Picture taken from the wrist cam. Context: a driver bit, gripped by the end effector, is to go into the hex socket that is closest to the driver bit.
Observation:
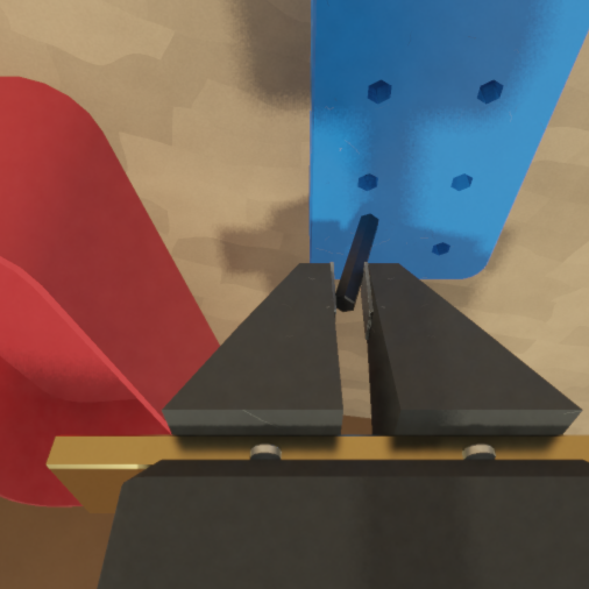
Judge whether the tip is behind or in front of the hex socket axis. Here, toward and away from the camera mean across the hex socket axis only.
Behind
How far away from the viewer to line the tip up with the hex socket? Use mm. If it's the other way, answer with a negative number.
-3
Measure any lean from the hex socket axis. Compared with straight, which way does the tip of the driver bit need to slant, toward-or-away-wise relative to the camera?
Toward the camera
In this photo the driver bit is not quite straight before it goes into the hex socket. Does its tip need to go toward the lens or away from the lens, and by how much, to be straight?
Toward the lens, 9°
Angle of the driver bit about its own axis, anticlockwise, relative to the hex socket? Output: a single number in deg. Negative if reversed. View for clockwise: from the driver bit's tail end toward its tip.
0
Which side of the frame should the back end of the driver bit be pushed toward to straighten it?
Right
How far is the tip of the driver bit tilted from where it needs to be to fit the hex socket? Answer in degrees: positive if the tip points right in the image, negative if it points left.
+14°
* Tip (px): [369, 221]
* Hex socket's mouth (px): [368, 182]
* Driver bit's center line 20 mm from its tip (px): [354, 268]
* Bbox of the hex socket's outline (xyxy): [357, 173, 378, 190]
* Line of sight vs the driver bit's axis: 37 degrees
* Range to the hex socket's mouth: 15.0 cm
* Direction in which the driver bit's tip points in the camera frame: [0.27, -0.70, 0.66]
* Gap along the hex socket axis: 12 mm
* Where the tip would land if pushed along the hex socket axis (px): [366, 191]
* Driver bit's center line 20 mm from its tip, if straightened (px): [375, 276]
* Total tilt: 17 degrees
